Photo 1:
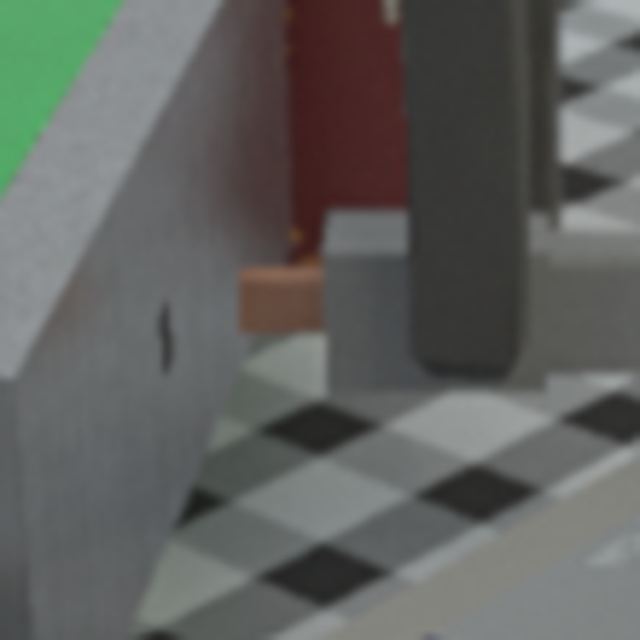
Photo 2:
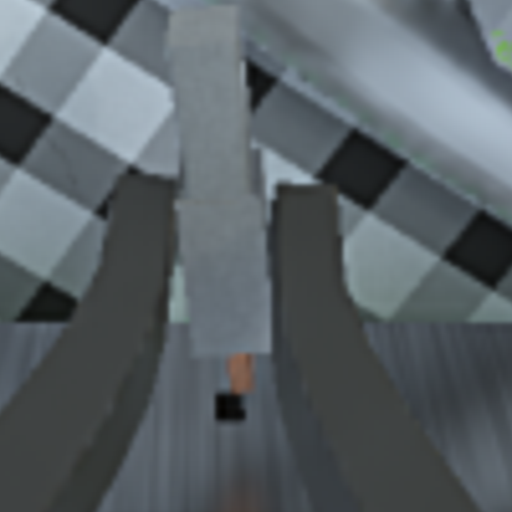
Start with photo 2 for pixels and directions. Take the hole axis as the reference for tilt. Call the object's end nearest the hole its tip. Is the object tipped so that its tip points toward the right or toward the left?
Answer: Its tip points toward the right.
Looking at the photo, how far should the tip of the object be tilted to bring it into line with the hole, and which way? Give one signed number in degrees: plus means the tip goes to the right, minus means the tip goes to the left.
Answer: -5.9°
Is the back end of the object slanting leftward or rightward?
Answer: It slants leftward.
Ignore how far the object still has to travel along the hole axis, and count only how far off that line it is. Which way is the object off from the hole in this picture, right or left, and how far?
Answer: Right, 1.2 mm
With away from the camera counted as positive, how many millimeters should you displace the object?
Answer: 3.7 mm
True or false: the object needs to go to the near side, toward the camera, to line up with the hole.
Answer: False
